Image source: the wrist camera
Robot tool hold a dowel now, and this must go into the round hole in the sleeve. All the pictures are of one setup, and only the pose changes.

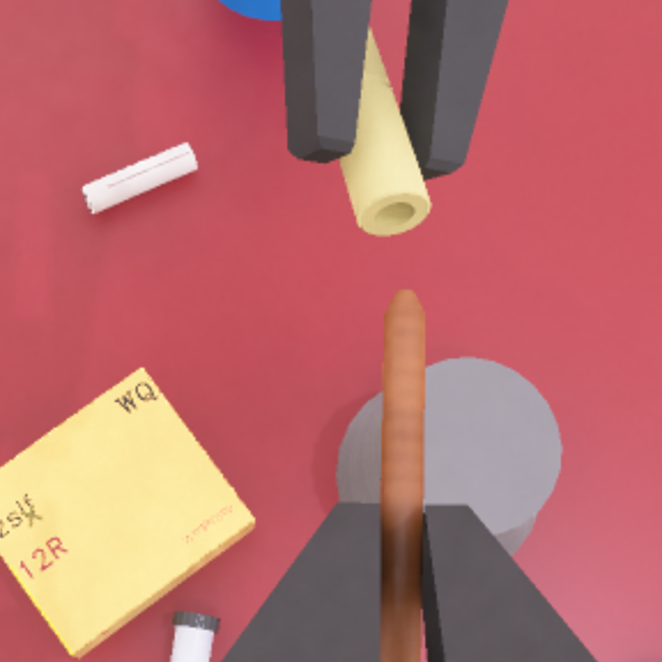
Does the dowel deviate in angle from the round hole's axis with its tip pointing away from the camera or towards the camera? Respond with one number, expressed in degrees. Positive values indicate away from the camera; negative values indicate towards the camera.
-8.6
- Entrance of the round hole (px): (394, 215)
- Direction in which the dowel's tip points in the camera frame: [0.02, -0.99, 0.11]

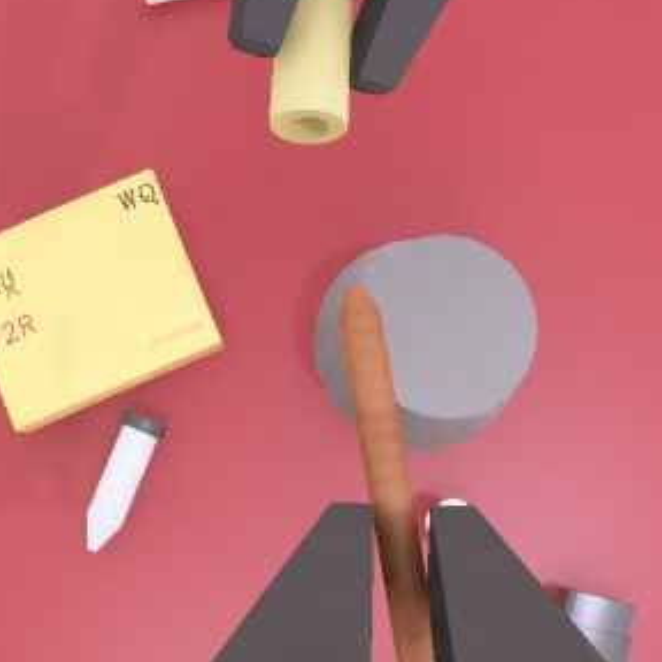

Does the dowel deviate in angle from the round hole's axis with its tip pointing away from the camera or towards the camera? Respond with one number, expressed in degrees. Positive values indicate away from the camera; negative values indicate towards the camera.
-4.5
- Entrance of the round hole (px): (308, 127)
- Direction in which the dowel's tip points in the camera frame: [-0.17, -0.99, 0.01]

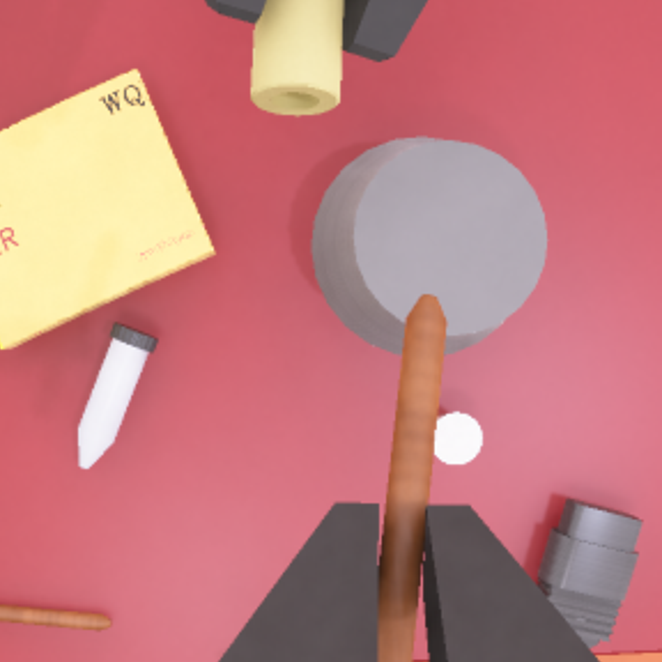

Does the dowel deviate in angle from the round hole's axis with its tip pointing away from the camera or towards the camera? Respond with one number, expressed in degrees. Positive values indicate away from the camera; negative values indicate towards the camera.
+11.6
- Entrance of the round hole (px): (295, 101)
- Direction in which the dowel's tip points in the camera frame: [0.11, -0.98, 0.16]

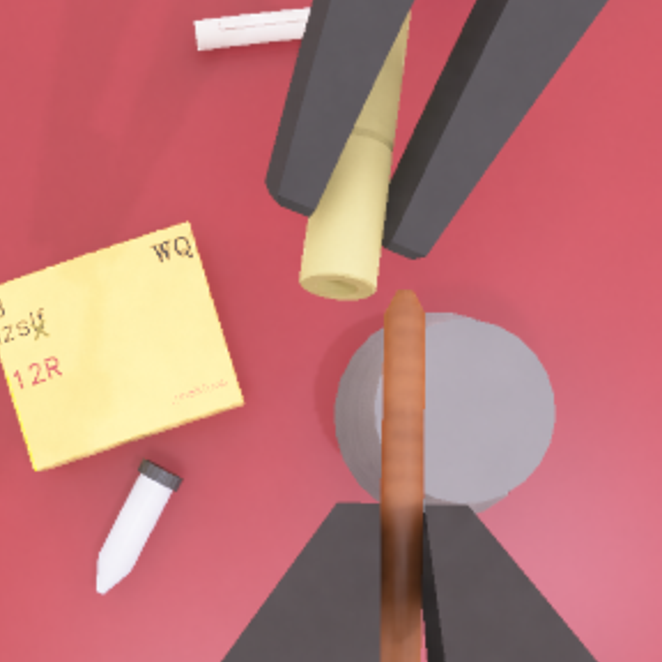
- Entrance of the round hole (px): (337, 287)
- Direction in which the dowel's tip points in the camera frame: [0.02, -0.99, 0.11]
